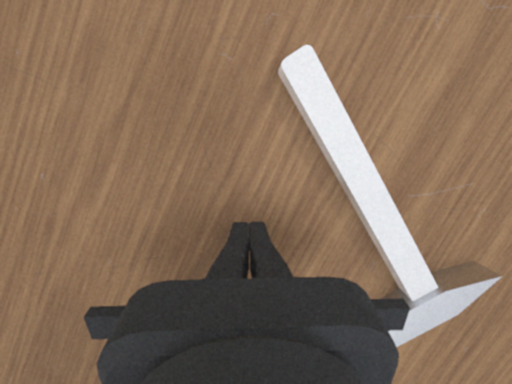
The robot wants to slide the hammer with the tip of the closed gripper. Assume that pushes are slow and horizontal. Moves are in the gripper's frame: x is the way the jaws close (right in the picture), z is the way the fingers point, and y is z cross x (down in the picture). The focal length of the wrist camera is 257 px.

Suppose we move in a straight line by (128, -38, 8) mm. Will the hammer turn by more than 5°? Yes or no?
Yes
